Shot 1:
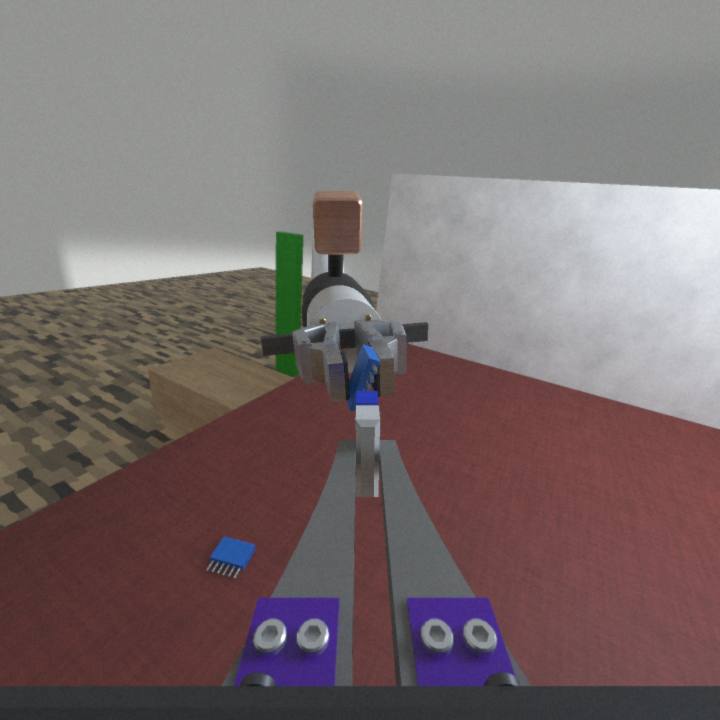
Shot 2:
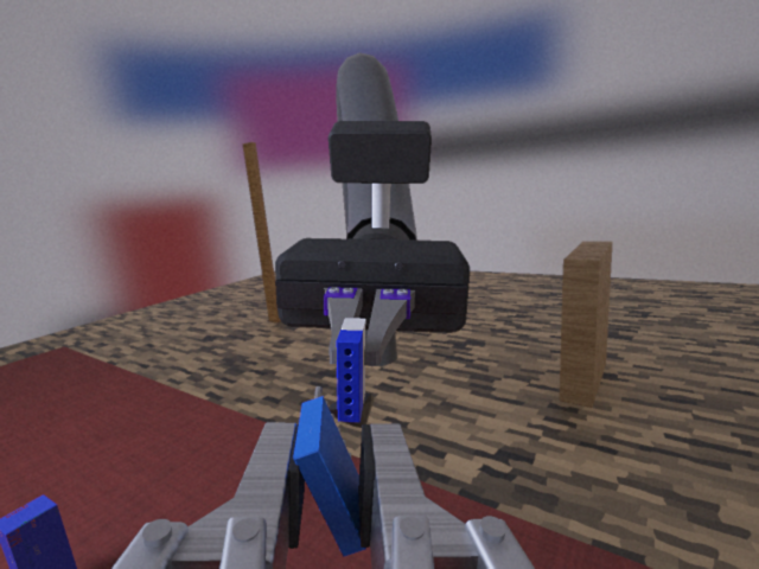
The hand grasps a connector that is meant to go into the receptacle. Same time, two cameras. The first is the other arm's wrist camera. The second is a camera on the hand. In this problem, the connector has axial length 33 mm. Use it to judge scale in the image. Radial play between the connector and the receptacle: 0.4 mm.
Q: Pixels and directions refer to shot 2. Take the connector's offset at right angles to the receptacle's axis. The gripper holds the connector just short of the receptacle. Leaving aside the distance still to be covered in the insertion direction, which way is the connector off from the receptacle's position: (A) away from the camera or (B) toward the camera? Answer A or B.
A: B
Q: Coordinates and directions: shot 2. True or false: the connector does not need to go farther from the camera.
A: False
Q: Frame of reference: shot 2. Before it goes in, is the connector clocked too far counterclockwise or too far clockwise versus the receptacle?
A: counterclockwise
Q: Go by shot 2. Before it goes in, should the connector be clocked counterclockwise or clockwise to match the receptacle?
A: clockwise
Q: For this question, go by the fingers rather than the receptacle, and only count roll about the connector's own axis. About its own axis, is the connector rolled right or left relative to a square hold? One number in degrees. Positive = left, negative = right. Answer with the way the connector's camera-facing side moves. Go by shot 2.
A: 23
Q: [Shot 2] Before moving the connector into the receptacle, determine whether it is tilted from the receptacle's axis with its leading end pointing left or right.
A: left
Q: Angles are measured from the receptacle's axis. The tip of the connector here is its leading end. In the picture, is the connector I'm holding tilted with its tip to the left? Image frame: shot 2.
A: Yes
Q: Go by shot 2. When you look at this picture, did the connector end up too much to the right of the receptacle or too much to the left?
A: left
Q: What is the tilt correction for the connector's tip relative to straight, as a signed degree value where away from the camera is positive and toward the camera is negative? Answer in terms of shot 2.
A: -2°
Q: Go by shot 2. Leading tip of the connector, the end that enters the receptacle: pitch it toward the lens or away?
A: Toward the lens
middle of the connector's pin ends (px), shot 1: [367, 394]
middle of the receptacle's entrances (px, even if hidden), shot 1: [366, 426]
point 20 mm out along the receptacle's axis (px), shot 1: [365, 404]
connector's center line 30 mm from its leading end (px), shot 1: [358, 371]
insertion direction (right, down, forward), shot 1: [0.00, 0.35, -0.94]
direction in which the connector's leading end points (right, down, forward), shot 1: [0.14, 0.35, -0.93]
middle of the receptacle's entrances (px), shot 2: [348, 383]
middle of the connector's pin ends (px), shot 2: [334, 423]
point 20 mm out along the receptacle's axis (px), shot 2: [340, 414]
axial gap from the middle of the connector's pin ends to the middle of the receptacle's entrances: 27.4 mm
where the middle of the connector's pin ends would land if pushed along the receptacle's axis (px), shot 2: [346, 379]
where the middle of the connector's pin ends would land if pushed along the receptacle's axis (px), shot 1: [368, 422]
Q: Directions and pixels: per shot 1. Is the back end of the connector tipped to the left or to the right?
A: left
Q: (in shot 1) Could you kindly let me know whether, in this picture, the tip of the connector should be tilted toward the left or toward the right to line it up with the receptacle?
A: The tip should be tilted toward the left.
